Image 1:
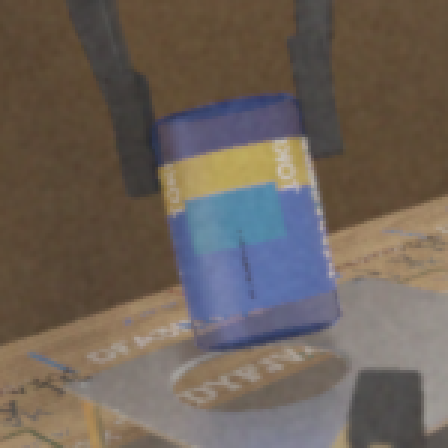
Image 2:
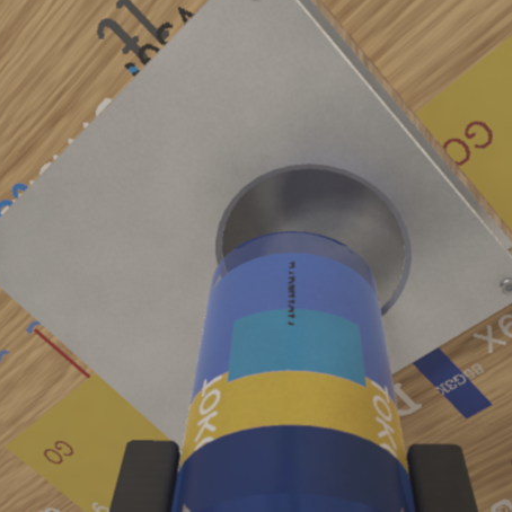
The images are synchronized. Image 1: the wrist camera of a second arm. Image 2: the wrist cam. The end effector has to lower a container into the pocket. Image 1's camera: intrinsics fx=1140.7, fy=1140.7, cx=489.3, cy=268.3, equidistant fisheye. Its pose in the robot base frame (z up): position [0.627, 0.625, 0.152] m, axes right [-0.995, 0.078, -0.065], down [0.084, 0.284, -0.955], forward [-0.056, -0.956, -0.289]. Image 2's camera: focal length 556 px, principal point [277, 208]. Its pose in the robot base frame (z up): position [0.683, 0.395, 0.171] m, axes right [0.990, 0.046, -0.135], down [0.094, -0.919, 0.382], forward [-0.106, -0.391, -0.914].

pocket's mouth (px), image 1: [259, 373]
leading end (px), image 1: [270, 336]
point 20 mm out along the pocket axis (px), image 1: [250, 307]
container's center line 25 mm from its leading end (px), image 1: [252, 251]
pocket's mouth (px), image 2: [311, 257]
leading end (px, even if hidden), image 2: [292, 290]
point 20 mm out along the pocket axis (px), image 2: [304, 295]
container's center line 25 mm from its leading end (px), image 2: [292, 368]
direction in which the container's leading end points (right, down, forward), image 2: [0.02, -0.59, 0.81]
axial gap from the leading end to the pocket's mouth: 8.7 mm
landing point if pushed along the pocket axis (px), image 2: [296, 274]
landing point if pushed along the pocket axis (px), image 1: [274, 364]

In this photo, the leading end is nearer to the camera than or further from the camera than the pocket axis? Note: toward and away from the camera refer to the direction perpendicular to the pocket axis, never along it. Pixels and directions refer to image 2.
further

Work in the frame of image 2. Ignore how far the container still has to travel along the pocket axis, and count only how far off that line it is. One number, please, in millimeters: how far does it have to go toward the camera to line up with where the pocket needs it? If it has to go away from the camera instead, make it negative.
+6.3 mm

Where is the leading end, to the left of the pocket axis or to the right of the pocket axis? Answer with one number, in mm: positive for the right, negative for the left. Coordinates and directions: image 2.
-3.1

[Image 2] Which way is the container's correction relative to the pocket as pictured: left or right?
Right

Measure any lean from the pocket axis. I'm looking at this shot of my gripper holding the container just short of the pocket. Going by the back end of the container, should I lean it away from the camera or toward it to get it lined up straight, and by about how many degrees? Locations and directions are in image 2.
Toward the camera, 12°

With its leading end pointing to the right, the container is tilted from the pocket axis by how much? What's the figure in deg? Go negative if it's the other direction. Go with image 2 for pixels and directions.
-8

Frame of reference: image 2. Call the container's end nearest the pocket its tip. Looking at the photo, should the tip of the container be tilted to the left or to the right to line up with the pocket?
To the right.
